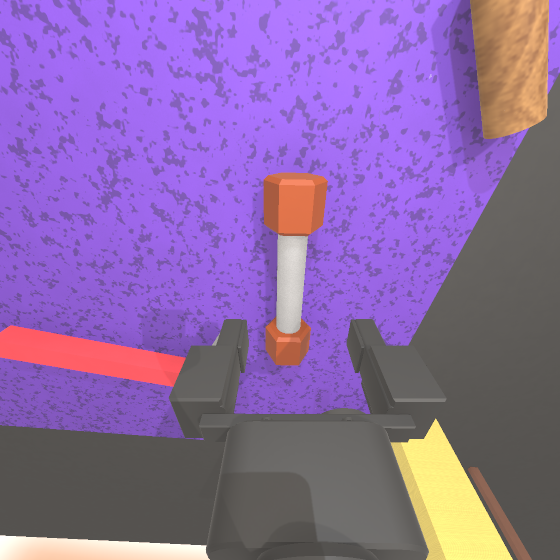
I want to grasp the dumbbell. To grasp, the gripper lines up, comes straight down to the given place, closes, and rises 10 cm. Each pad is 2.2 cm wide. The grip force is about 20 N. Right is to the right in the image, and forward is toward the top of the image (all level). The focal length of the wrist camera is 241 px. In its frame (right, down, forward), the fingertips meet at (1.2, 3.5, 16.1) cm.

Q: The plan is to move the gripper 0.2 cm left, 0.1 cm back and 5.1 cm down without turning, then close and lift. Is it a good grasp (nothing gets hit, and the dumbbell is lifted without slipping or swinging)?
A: No
